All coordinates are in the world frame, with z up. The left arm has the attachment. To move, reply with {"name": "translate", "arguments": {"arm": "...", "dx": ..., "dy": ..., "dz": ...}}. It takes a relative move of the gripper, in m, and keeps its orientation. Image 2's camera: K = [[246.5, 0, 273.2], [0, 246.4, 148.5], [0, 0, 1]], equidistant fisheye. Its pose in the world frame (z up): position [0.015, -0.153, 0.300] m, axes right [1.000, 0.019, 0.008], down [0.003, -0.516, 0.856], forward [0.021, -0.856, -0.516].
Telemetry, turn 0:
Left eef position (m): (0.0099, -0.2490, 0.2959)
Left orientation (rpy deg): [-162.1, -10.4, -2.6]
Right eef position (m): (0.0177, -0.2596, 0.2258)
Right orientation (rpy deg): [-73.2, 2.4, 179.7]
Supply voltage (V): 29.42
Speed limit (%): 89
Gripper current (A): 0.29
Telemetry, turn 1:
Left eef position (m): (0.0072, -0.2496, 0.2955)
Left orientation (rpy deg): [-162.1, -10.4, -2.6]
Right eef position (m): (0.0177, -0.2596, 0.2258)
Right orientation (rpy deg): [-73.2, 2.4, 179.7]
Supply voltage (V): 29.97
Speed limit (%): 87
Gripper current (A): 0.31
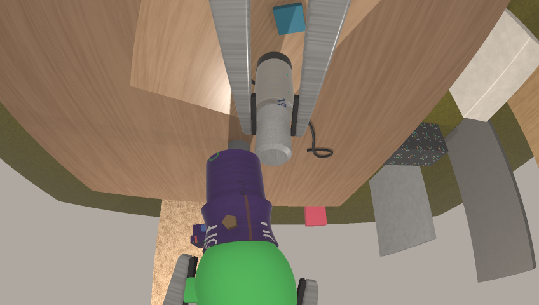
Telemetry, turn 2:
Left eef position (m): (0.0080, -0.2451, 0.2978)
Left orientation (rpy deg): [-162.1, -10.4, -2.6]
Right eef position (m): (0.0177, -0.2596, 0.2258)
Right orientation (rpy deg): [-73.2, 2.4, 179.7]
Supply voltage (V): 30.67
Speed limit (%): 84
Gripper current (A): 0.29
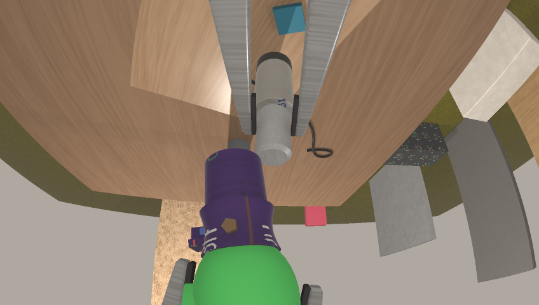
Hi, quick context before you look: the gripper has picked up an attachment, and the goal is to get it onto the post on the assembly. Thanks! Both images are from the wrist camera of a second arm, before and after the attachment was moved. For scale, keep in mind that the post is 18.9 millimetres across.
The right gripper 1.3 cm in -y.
{"name": "translate", "arguments": {"arm": "right", "dx": 0.0000, "dy": -0.0130, "dz": 0.0000}}
